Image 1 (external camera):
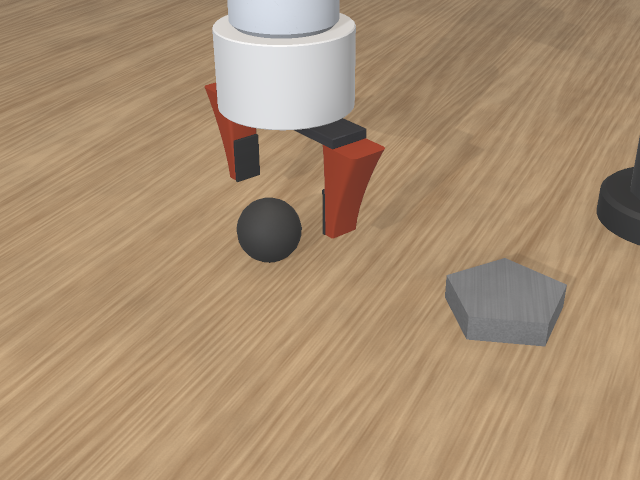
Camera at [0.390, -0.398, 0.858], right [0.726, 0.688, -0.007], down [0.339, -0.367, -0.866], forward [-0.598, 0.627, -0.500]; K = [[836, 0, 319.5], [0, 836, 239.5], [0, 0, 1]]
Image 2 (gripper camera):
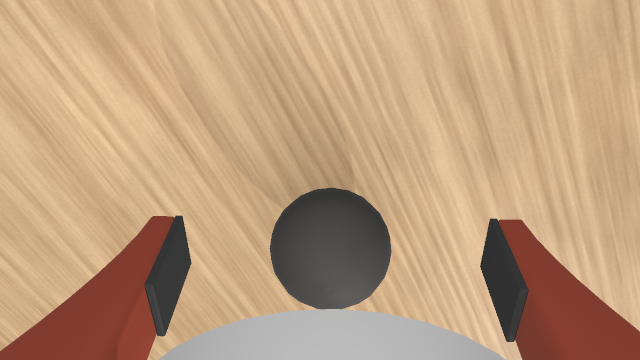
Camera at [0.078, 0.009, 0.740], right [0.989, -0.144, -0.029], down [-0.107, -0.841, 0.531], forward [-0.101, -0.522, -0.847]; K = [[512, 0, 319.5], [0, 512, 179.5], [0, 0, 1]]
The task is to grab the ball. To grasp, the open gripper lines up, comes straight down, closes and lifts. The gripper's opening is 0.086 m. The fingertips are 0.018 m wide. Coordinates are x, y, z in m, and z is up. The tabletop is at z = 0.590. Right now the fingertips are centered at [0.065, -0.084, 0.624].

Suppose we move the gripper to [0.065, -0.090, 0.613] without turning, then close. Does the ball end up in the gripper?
Yes.

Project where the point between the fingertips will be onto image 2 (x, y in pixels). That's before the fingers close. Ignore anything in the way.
[337, 234]
